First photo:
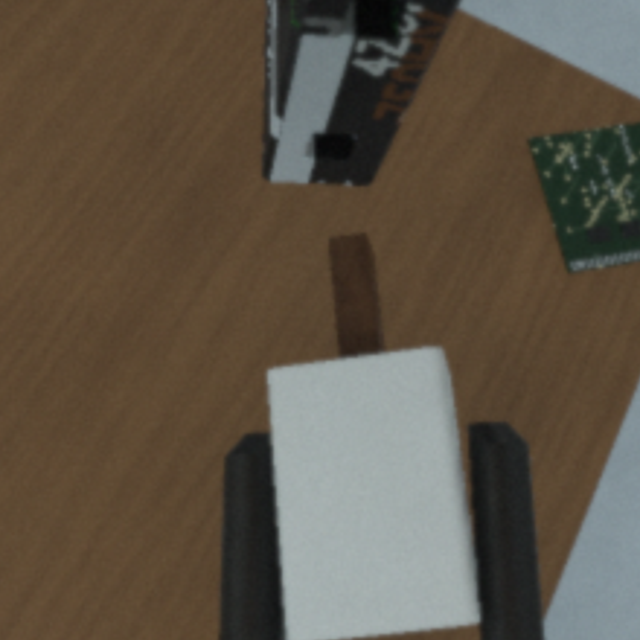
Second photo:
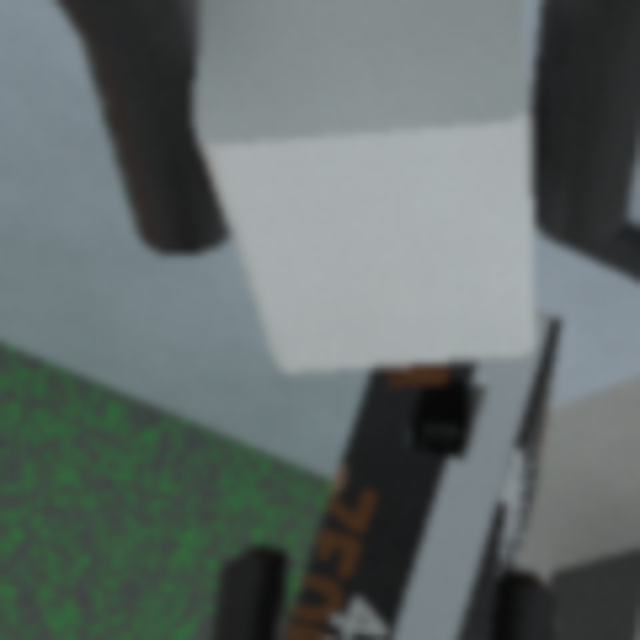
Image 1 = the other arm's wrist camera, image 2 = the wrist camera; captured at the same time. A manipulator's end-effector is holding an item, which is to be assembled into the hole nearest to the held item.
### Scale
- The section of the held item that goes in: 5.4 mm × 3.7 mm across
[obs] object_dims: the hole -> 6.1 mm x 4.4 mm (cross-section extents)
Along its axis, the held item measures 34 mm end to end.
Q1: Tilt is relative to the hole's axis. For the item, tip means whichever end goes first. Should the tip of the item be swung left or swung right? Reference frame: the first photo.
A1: It should be swung right.
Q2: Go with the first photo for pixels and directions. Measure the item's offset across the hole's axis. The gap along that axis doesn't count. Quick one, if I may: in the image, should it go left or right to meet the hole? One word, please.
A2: left
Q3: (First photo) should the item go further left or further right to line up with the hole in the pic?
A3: further left
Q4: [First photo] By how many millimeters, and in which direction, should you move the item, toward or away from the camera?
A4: 0.7 mm away from the camera
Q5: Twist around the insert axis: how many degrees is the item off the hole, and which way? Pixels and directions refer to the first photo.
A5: 18°, counterclockwise
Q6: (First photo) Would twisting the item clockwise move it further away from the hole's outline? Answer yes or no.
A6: No
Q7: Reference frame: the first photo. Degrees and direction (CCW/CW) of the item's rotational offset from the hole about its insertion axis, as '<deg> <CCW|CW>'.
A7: 18 CCW
